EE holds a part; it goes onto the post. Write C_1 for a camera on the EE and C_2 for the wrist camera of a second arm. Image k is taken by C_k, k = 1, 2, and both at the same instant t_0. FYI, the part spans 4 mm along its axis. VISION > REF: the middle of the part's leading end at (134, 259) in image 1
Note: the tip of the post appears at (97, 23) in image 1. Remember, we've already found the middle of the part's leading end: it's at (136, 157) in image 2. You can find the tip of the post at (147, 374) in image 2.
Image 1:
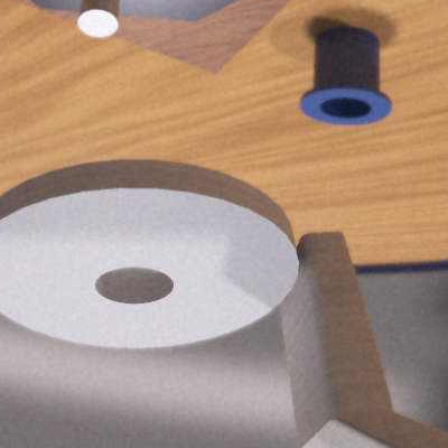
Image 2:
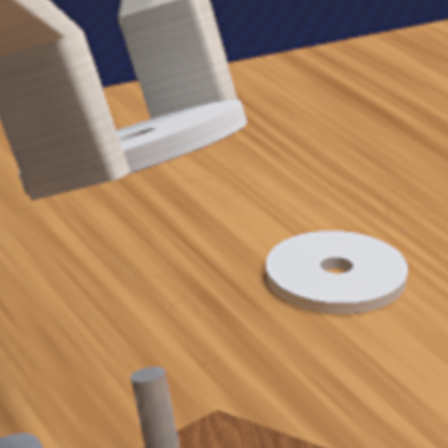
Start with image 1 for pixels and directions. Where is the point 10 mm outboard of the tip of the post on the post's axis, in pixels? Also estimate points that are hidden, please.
(92, 67)
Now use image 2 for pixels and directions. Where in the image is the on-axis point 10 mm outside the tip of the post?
(138, 327)
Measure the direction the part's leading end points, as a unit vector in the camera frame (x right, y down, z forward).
[0.30, 0.94, 0.17]
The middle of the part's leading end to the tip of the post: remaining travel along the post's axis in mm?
42.4 mm
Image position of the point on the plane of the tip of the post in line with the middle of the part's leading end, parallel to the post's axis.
(174, 356)
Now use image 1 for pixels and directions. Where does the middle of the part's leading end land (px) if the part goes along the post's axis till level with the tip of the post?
(145, 33)
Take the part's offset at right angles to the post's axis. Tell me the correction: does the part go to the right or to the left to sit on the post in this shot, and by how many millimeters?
To the left, 8.5 millimeters
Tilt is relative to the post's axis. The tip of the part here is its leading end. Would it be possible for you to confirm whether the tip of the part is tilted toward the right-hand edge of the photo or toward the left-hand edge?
It is tilted toward the left-hand edge.
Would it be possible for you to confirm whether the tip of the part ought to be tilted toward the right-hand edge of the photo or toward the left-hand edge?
It ought to be tilted toward the right-hand edge.
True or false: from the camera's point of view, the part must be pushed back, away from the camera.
False
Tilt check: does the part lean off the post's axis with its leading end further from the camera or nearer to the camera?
further
